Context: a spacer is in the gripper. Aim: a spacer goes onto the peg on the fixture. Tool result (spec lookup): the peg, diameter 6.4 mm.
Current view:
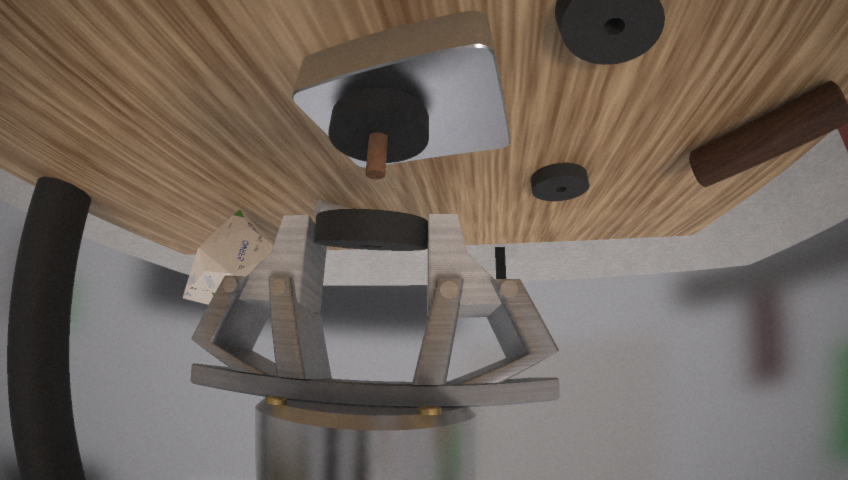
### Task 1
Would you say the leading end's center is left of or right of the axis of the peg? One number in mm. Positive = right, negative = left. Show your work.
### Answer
Leading end at (372, 219), peg at (375, 174)
Gap along the axis ≈ 15.1 mm
Pushed straight on, it lands at (375, 174)
Its miss has a component of 0.0 px left
Scale that way ≈ 3.13 px/mm
Offset = 0.0 / 3.13 = 0.0 mm
Final answer: 0.0
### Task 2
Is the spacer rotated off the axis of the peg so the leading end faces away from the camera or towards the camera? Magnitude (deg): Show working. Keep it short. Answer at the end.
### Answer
Leading end at (372, 219)
10 mm back along its center line: (370, 252)
If it were straight, that would be at (370, 251)
The difference has a component of 1.8 px away from the camera
At about 0.88 px/mm, that's 1.8 / 0.88 = 2.0 mm
Its back end leans asin(2.0 / 10) = 12° that way, so its leading end points towards the camera
Final answer: towards, 12 degrees
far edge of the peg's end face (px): (375, 179)
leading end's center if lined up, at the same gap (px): (372, 219)
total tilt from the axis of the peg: 12 degrees
